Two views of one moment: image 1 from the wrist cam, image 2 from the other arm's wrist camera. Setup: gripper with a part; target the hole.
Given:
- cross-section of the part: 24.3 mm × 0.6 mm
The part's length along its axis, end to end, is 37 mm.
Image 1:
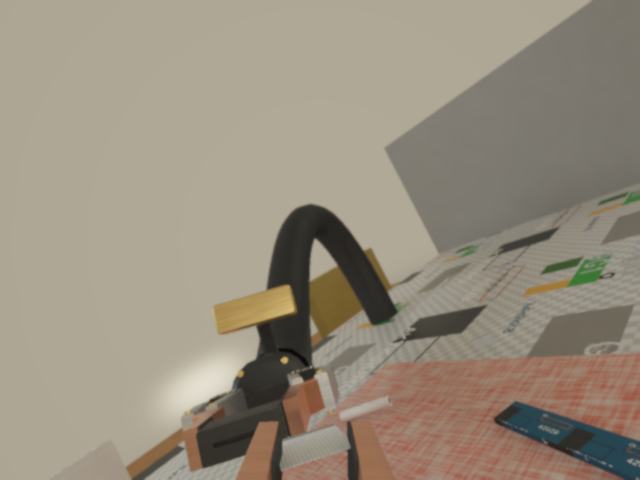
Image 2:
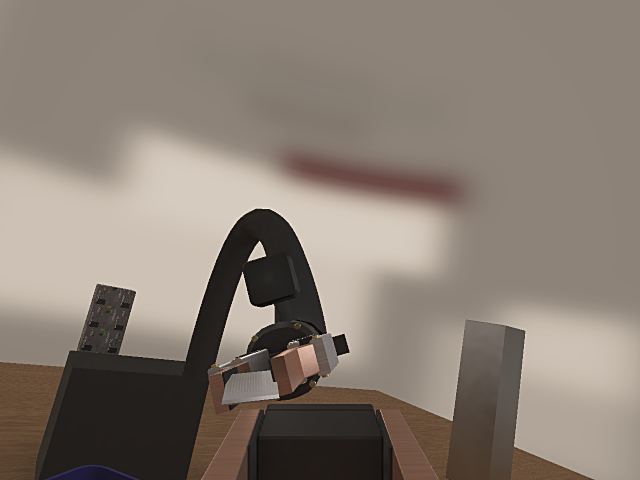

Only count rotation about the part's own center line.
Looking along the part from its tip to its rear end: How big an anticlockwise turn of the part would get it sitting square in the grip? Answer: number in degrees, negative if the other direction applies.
14
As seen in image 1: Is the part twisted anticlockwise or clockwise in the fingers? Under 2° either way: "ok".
anticlockwise
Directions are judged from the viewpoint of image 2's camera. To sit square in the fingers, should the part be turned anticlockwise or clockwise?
anticlockwise
